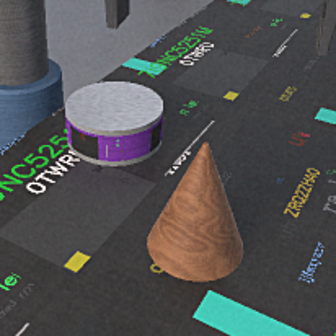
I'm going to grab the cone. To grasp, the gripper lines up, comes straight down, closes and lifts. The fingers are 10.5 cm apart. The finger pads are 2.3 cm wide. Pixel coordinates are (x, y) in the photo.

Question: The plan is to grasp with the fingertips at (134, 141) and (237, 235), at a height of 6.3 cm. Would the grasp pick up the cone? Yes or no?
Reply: No
